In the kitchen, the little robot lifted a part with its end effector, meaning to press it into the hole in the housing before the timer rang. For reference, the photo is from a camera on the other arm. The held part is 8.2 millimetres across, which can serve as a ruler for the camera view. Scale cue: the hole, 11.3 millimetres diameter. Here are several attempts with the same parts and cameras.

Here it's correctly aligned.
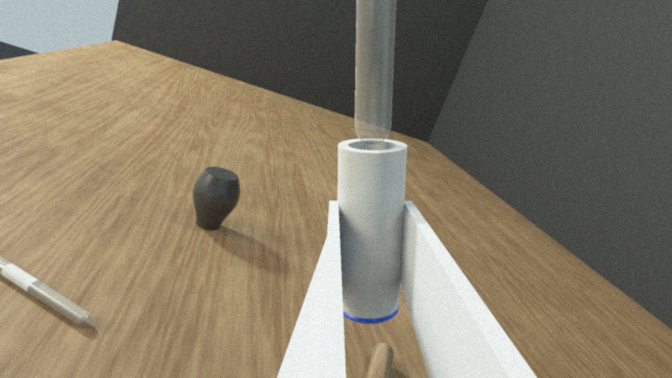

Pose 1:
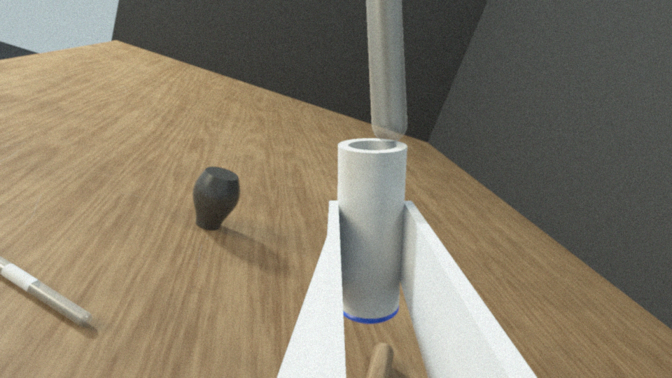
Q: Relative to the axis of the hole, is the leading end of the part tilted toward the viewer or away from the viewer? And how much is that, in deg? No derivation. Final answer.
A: 19.5 deg toward
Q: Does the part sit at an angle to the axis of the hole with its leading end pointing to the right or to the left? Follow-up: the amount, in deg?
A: 4.5 deg right
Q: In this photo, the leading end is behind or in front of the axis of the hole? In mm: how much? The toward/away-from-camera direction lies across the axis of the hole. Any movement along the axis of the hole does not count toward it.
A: 2 mm behind
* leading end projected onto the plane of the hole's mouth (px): (390, 143)
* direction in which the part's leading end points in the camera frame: [0.04, 1.00, -0.03]

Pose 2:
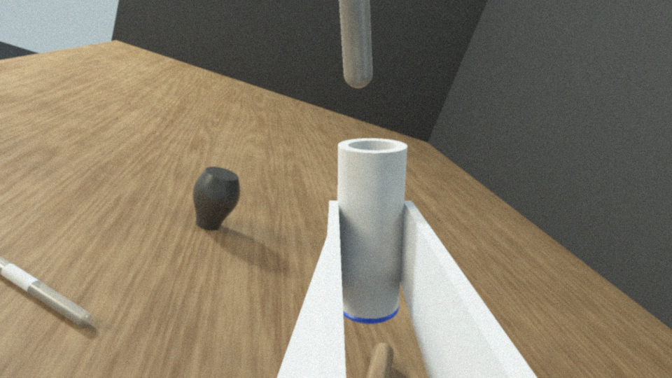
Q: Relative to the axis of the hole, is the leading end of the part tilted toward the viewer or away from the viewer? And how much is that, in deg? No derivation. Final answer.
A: 3.9 deg away
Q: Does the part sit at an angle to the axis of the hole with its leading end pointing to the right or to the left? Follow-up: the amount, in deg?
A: 4.0 deg right
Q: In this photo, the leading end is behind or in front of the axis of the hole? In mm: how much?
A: 32 mm behind
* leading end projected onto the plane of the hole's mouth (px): (358, 123)
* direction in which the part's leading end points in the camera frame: [0.07, 0.93, 0.37]

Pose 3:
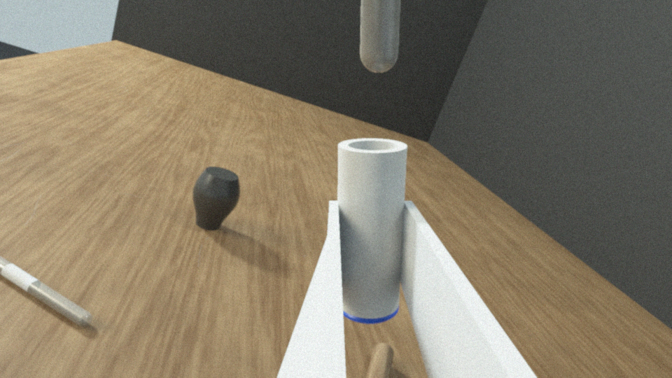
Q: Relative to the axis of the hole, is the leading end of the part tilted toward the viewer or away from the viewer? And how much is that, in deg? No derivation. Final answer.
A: 0.0 deg
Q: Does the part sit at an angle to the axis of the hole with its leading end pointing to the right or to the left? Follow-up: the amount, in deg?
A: 0.0 deg
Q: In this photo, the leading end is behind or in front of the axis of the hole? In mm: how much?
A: 0 mm
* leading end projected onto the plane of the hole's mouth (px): (376, 145)
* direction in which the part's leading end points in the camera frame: [0.00, 0.95, 0.31]

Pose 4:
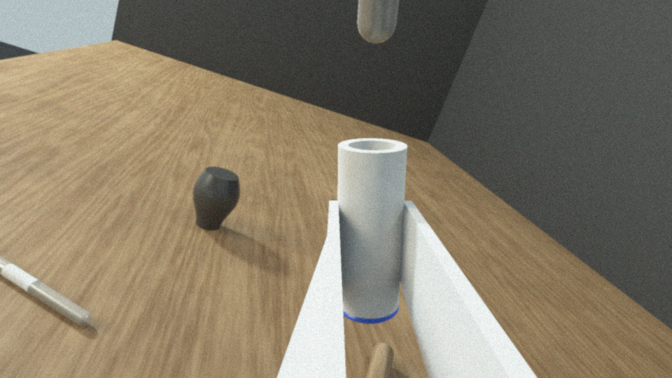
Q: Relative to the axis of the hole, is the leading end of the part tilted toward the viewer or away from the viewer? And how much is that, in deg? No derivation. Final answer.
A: 16.3 deg away
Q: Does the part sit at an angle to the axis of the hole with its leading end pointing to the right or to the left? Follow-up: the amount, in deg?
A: 3.6 deg left
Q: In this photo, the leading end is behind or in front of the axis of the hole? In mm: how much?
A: 1 mm behind
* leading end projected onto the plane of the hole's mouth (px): (372, 144)
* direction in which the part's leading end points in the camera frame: [-0.04, 0.82, 0.57]

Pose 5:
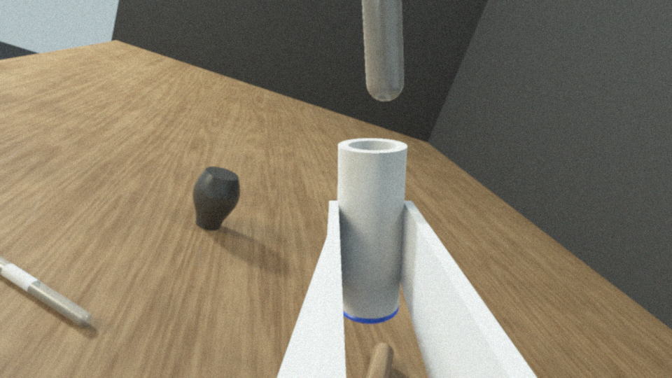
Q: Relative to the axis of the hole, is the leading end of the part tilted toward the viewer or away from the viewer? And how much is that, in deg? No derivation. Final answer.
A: 2.6 deg toward
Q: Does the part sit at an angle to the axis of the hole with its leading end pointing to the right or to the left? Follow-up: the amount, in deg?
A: 4.4 deg right
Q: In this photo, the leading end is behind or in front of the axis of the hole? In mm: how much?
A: 1 mm in front
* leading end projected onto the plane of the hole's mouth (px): (384, 145)
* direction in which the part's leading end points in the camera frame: [0.07, 0.96, 0.26]

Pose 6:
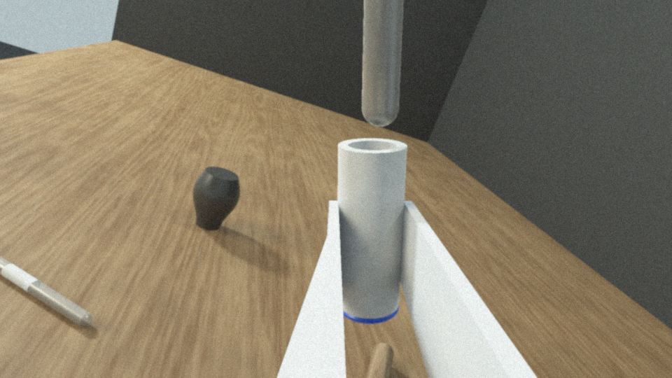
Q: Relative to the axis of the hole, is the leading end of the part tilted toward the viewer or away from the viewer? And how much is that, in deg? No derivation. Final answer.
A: 0.0 deg
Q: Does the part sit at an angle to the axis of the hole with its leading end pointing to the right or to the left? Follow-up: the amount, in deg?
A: 0.0 deg
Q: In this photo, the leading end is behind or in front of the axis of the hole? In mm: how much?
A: 0 mm
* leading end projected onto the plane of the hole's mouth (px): (379, 145)
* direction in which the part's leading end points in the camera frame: [0.00, 0.95, 0.31]

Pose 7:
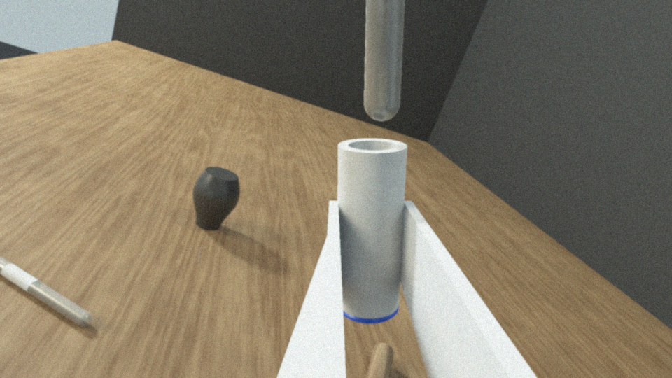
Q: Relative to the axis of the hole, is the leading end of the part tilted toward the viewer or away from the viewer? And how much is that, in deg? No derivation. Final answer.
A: 0.0 deg
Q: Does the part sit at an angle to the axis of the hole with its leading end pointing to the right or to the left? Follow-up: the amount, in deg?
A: 0.0 deg
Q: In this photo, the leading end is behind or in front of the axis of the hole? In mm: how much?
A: 3 mm behind
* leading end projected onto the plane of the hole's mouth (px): (380, 142)
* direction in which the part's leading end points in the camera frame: [0.00, 0.95, 0.31]
